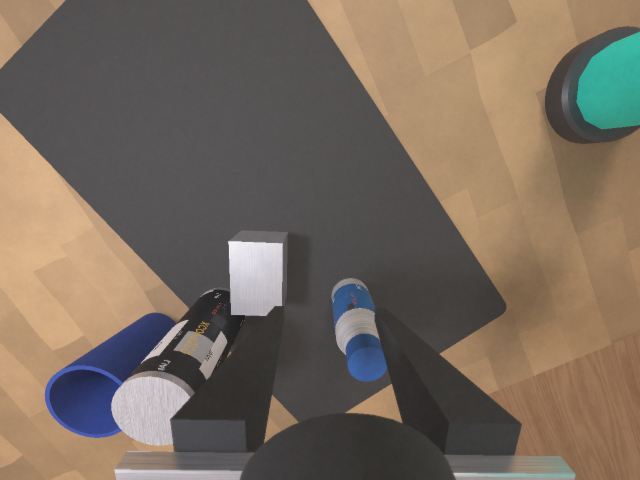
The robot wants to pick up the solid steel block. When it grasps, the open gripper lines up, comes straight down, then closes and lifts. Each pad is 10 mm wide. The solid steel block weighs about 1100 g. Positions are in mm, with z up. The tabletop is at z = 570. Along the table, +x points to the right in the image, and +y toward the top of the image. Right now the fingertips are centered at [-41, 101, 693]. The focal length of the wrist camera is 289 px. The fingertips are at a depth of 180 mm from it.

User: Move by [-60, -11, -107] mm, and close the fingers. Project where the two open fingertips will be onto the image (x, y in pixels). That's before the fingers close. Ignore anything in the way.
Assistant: [235, 269] and [292, 271]

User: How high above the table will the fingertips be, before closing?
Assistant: 16 mm

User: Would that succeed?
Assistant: Yes.

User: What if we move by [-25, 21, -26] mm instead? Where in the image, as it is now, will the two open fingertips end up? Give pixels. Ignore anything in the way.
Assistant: [250, 266] and [332, 268]

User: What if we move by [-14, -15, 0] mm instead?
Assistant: [262, 334] and [351, 335]

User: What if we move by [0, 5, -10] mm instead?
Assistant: [286, 296] and [372, 298]

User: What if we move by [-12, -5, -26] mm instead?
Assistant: [271, 300] and [349, 302]

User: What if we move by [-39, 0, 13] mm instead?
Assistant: [213, 323] and [311, 325]

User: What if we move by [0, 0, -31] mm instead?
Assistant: [289, 290] and [366, 292]

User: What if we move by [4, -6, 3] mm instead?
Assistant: [290, 322] and [381, 324]

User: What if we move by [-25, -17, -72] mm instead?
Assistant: [265, 289] and [329, 291]
